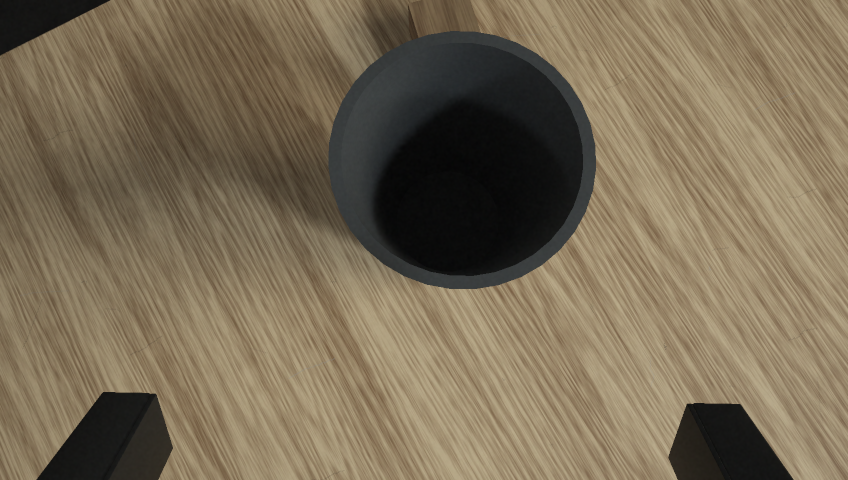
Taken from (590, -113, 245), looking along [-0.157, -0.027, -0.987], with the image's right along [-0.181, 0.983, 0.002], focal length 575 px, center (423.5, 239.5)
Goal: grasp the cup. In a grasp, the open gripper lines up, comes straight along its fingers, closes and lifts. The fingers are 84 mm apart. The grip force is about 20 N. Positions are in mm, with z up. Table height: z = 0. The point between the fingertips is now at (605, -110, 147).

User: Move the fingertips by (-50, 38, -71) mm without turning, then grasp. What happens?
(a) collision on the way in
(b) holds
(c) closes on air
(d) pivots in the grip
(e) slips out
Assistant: a
